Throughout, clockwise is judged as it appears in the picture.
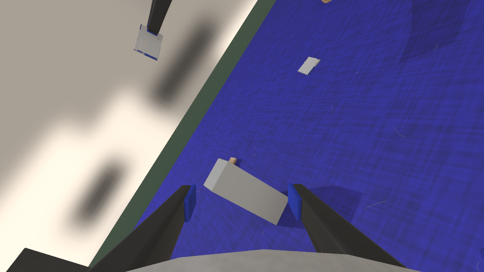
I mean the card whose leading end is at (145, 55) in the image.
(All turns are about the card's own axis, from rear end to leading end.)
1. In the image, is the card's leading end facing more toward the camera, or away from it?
Toward

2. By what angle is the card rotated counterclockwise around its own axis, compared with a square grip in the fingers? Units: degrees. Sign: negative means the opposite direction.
-4
